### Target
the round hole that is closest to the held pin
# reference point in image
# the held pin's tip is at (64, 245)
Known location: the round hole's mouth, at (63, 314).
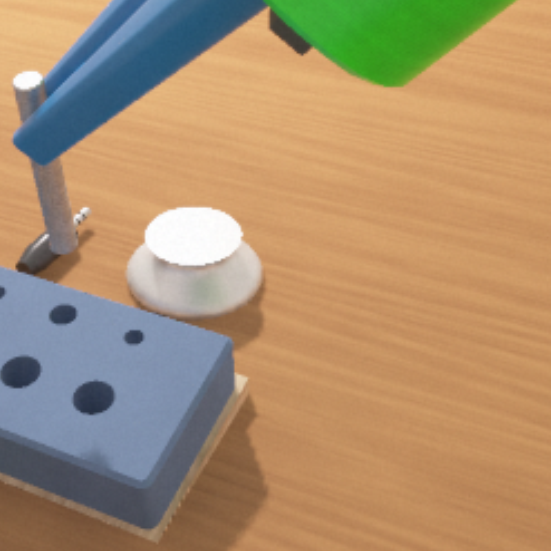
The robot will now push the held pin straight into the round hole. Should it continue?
No. Move the held pin 4.1 mm left and 2.4 mm farther from the camera. Then guide it straight in.

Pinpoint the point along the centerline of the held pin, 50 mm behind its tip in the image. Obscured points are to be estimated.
(32, 101)

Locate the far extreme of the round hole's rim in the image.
(61, 304)

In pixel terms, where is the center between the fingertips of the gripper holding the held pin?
(33, 133)

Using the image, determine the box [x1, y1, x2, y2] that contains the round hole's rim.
[49, 304, 77, 324]

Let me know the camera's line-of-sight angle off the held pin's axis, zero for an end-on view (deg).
47.8°

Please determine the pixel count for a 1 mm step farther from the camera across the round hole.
2.4

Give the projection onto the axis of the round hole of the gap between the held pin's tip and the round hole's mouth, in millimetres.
28.9 mm

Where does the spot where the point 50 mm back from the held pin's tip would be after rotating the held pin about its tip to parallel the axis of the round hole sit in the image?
(37, 100)

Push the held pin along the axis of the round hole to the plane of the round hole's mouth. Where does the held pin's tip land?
(77, 317)
